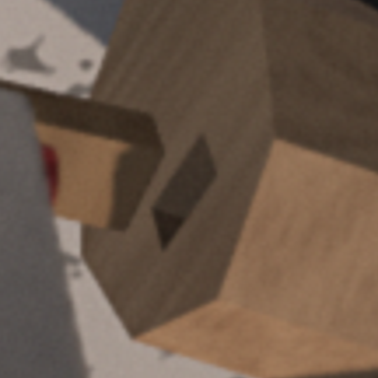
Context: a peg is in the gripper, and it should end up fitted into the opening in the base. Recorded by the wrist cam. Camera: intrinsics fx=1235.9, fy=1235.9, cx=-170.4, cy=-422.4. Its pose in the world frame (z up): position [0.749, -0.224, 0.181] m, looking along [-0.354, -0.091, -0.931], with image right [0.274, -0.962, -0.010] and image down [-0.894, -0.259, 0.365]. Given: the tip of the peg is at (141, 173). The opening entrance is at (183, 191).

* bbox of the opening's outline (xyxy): [150, 130, 217, 252]
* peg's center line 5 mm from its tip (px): (94, 163)
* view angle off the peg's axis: 66°
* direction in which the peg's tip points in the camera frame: [0.96, 0.26, 0.10]
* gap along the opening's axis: 5.1 mm
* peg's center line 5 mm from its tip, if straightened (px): (96, 158)
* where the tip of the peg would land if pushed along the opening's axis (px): (187, 188)

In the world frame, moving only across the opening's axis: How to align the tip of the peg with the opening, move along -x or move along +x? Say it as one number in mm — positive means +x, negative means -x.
-0.7

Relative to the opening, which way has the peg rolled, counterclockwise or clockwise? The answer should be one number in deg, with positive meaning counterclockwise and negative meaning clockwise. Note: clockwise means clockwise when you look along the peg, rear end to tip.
1

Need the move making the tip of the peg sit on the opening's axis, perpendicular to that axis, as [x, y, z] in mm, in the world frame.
[-0.7, 0.1, -0.3]

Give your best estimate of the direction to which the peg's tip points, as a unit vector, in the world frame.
[0.00, -1.00, -0.01]

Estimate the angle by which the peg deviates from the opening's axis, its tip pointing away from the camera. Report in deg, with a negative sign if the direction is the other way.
-4
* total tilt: 6°
